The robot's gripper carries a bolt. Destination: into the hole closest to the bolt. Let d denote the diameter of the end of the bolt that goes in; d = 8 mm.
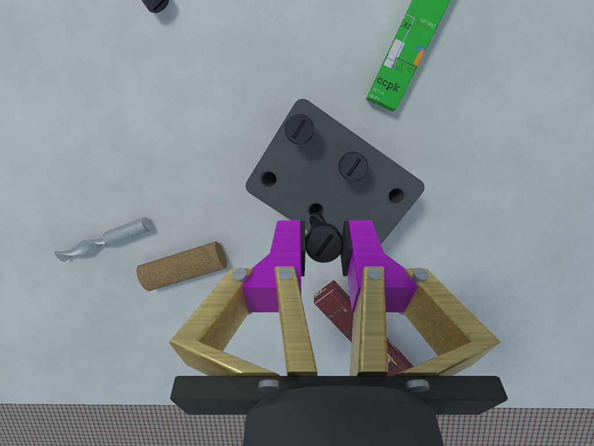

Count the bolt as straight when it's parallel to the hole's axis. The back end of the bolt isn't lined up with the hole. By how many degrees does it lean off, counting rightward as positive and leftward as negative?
+3°
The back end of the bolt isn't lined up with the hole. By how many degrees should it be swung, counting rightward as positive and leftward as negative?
-3°
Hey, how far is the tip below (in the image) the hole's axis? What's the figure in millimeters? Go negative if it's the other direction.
-1
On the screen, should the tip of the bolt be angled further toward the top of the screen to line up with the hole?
Yes
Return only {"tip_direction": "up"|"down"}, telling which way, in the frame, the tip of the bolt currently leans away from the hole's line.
{"tip_direction": "down"}
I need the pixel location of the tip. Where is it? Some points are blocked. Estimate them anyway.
(316, 219)
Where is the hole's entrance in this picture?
(316, 211)
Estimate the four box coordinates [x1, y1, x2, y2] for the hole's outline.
[309, 203, 323, 218]
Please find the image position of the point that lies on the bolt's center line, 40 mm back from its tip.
(322, 239)
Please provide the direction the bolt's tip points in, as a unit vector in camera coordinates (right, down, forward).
[0.00, -0.22, 0.98]
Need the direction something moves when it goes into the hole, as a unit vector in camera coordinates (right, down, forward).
[0.05, -0.28, 0.96]
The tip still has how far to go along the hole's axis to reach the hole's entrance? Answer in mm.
Hard to tell when looking along the axis: roughly 19 to 39 mm. A look from the side would settle it.
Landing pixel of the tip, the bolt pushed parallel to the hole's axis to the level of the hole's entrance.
(316, 209)
